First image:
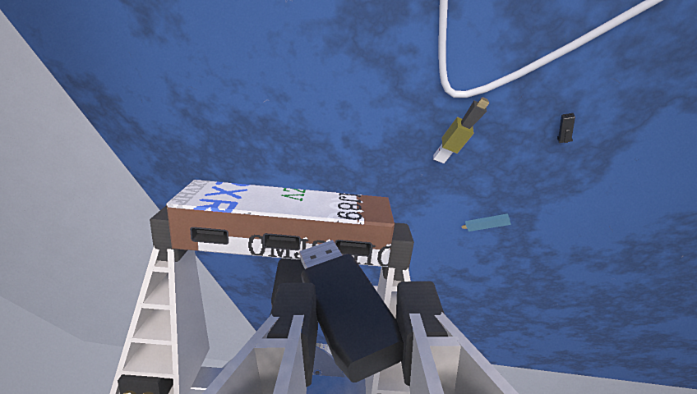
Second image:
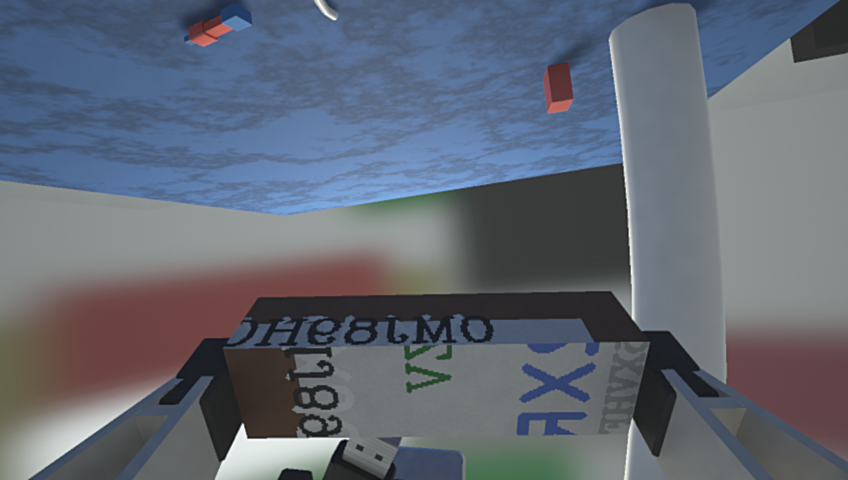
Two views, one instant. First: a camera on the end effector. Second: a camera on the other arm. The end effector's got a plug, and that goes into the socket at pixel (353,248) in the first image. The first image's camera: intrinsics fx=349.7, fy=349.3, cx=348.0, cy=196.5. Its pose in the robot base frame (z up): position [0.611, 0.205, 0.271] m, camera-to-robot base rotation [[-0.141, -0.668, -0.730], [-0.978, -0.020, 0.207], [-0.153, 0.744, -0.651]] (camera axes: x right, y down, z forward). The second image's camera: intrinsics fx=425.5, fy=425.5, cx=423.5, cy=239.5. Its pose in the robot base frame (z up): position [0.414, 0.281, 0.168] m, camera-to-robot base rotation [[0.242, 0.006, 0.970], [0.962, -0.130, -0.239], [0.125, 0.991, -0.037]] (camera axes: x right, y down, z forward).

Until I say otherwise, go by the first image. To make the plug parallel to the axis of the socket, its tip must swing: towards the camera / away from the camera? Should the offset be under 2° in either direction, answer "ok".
ok
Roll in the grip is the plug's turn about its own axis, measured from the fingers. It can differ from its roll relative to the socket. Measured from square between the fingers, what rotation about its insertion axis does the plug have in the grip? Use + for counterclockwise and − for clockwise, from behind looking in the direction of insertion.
7°
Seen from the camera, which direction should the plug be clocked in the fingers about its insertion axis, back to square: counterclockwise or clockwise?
clockwise
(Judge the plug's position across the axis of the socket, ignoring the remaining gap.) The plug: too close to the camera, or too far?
Too close
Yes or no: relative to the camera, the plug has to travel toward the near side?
No
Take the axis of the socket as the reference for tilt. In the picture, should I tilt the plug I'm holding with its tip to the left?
No
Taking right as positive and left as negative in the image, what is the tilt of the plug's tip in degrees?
-22°
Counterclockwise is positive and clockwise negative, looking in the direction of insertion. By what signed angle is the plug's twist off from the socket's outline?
+14°
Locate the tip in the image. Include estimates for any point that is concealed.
(317, 250)
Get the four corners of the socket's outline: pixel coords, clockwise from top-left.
(336, 240), (371, 243), (369, 255), (335, 252)
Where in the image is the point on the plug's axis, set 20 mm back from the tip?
(337, 287)
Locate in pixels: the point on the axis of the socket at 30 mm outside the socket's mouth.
(353, 303)
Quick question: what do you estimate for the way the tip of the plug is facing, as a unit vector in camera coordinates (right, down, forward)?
[-0.36, -0.41, 0.84]
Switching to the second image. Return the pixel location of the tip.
(379, 430)
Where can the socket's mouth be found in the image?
(320, 413)
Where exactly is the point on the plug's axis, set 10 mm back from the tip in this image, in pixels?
(367, 457)
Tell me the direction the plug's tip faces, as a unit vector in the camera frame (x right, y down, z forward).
[0.35, -0.86, -0.38]
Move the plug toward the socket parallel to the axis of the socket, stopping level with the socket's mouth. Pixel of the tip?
(376, 400)
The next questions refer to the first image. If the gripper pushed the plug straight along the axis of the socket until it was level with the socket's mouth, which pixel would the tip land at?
(319, 236)
